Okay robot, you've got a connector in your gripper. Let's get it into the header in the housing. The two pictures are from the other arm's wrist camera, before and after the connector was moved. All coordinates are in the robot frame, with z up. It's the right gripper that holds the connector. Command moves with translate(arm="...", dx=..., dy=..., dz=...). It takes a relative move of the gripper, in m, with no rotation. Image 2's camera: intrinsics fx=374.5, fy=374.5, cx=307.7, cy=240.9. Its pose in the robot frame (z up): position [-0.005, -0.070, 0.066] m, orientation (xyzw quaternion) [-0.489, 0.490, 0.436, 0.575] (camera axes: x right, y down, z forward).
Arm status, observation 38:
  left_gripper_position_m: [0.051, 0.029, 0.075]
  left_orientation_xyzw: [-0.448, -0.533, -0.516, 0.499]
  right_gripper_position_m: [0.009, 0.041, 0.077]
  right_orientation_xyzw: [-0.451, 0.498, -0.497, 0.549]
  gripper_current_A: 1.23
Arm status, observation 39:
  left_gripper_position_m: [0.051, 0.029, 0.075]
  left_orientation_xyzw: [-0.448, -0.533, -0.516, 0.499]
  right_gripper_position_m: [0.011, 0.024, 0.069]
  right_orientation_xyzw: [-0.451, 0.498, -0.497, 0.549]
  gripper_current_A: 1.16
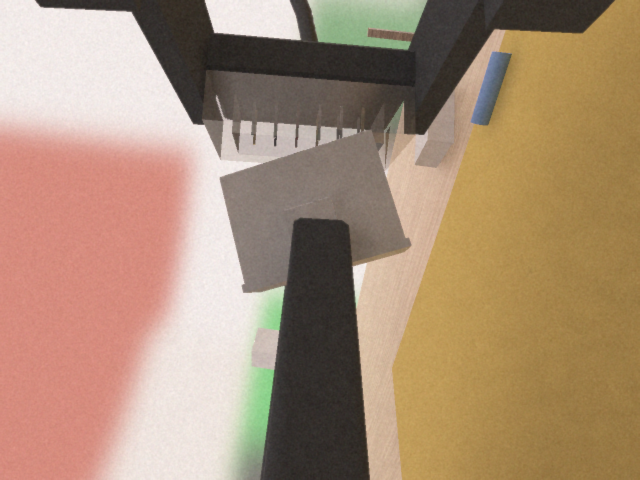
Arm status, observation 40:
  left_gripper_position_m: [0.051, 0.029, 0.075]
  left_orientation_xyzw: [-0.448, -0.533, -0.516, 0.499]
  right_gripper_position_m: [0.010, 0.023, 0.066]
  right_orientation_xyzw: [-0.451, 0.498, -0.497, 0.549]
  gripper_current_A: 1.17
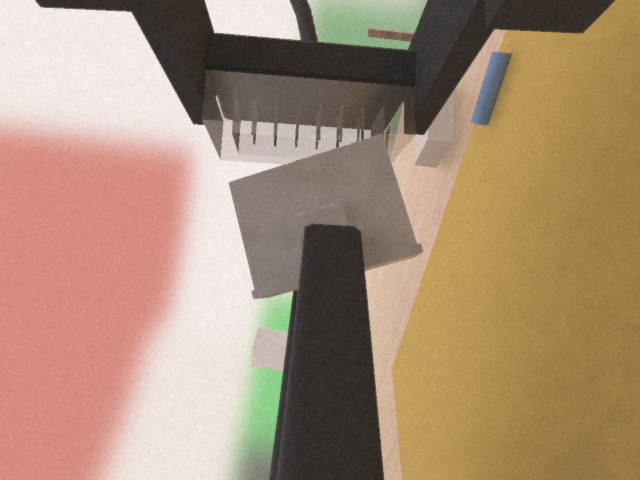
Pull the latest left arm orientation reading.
[-0.448, -0.533, -0.516, 0.499]

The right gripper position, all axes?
[0.010, 0.023, 0.066]
